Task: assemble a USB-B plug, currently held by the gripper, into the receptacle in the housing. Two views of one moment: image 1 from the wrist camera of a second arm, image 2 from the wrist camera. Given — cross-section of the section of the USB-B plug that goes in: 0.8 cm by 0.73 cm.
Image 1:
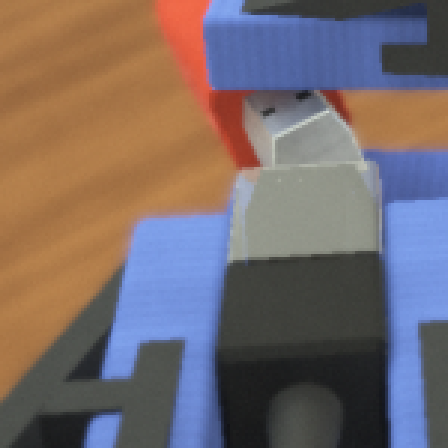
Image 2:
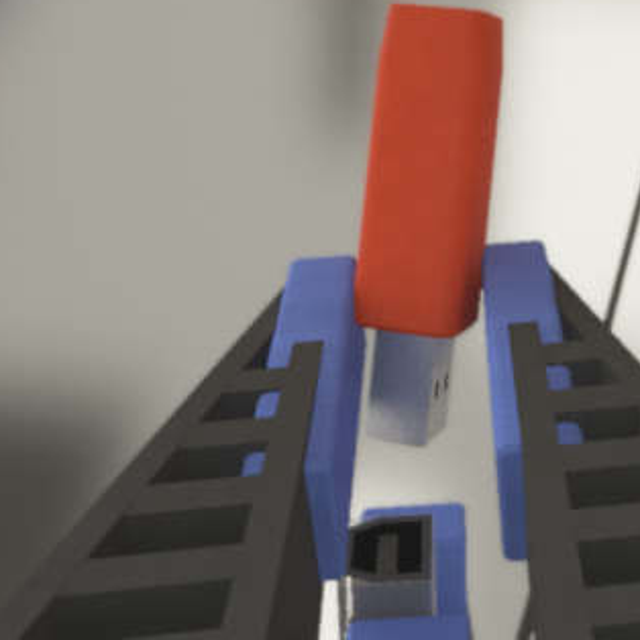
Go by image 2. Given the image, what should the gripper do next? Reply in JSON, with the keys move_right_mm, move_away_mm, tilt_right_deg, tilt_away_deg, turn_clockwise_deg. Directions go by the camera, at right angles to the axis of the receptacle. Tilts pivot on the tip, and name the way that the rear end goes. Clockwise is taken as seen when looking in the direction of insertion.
{"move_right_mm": -2.3, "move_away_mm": 0.0, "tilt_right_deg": -8, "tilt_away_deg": -16, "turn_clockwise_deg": -17}
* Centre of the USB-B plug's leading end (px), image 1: x=315, y=157
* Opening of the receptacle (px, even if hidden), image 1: x=312, y=221
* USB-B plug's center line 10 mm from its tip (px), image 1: x=288, y=121
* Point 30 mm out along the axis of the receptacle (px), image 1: x=317, y=59
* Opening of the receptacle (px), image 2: x=387, y=548
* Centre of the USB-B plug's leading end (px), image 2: x=404, y=433
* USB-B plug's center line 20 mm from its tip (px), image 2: x=423, y=251
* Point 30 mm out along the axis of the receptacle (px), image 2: x=379, y=306
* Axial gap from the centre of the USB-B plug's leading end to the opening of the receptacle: 14.6 mm
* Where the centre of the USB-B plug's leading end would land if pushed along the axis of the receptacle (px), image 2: x=407, y=546
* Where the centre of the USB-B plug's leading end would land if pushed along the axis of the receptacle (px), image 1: x=312, y=246
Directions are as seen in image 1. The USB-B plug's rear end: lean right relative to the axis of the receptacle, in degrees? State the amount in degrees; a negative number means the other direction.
-15.6
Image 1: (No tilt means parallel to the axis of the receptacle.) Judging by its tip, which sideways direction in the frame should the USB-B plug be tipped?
Left
